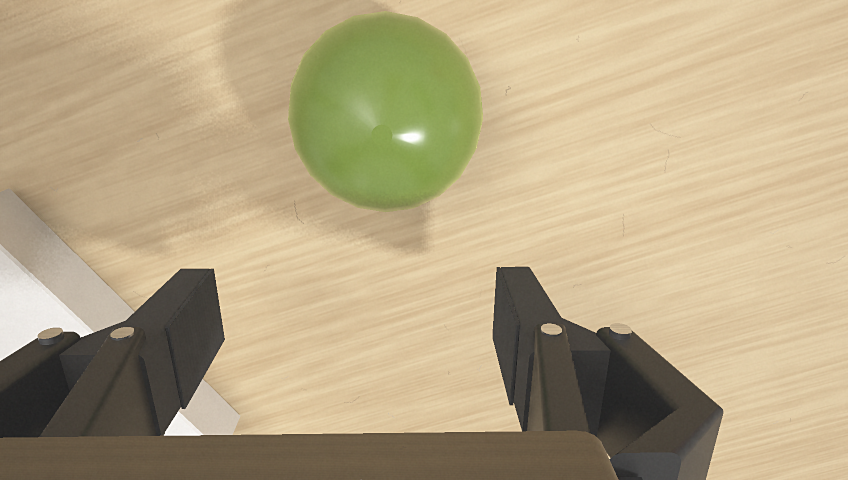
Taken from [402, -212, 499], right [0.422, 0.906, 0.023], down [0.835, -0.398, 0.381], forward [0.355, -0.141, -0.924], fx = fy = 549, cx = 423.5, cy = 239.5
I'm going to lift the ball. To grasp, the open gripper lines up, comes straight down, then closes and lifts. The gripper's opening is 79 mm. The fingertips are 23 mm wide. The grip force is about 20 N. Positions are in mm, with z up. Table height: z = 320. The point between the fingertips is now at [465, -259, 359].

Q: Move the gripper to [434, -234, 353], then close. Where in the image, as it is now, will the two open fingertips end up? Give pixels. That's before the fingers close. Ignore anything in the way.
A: [239, 167] and [529, 167]

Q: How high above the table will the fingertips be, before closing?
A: 33 mm

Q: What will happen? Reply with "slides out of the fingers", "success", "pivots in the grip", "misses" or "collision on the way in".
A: success

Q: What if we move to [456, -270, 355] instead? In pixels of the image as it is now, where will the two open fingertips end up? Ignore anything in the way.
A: [174, 286] and [445, 284]

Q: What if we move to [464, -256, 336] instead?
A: [247, 262] and [490, 261]
